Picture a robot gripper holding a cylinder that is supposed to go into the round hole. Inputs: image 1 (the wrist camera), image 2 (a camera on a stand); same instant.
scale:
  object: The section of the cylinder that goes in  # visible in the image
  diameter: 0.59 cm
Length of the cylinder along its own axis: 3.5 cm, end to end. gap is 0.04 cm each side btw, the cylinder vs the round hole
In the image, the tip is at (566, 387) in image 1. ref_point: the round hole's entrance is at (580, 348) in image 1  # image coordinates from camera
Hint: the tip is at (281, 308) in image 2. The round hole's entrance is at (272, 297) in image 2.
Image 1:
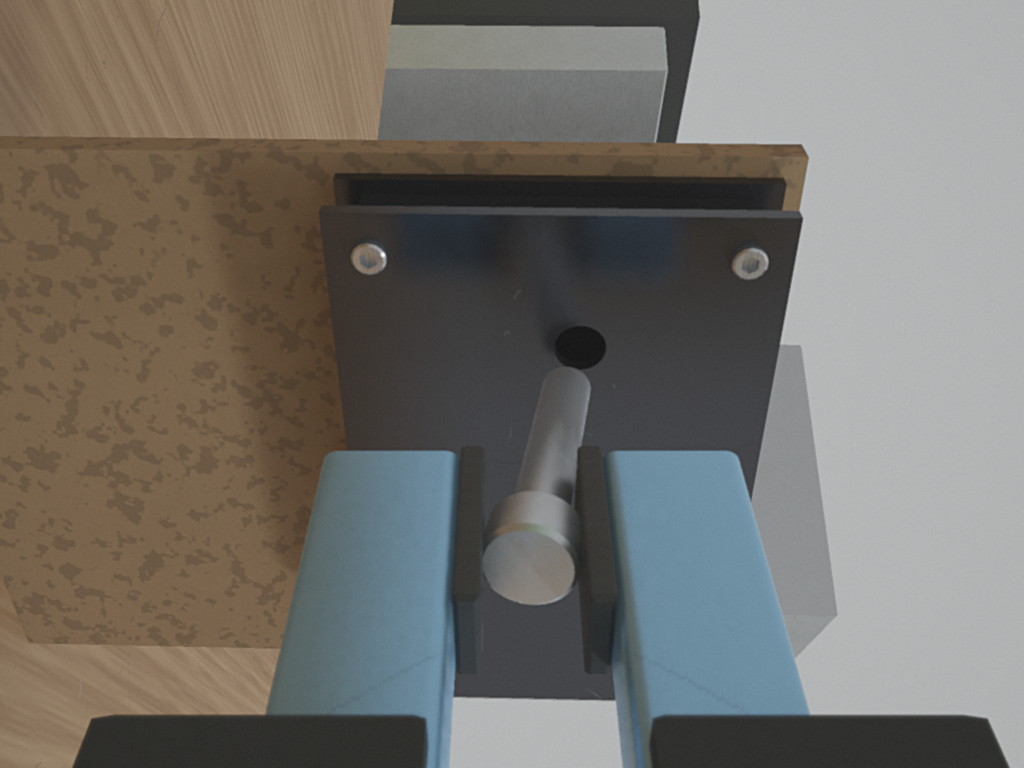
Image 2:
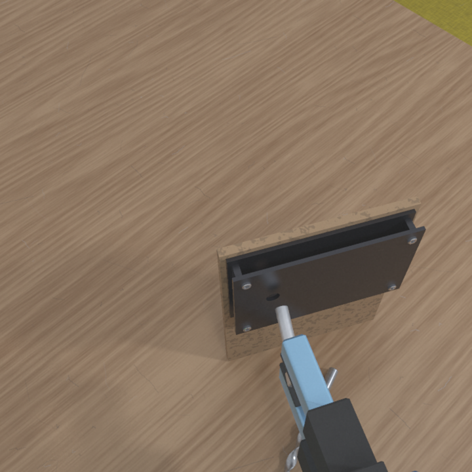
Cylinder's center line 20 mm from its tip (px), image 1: (547, 479)
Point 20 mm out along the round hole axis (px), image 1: (585, 447)
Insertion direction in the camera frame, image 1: [0.03, -0.58, 0.82]
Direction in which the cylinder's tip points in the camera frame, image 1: [0.15, -0.48, 0.86]
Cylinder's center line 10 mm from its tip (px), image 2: (286, 329)
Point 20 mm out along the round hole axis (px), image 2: (287, 336)
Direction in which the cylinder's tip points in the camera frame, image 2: [-0.18, -0.89, 0.42]
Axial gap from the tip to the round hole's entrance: 6 mm
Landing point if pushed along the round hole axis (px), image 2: (277, 297)
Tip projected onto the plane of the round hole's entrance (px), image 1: (565, 362)
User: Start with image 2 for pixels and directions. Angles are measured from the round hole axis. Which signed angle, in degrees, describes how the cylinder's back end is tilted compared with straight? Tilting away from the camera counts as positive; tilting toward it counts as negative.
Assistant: +6°
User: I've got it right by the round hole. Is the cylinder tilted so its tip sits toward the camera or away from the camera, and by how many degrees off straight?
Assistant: Tip toward the camera, 6°
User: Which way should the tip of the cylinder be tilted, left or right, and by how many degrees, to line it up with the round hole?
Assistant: Left, 7 degrees
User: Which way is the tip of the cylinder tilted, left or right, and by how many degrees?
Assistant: Right, 7 degrees
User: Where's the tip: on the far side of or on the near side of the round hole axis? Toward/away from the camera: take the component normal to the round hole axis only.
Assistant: Far side
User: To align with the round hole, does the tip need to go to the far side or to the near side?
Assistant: Near side
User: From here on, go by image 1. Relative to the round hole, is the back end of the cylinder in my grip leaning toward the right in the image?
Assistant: No
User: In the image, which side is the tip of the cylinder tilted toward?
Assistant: Right
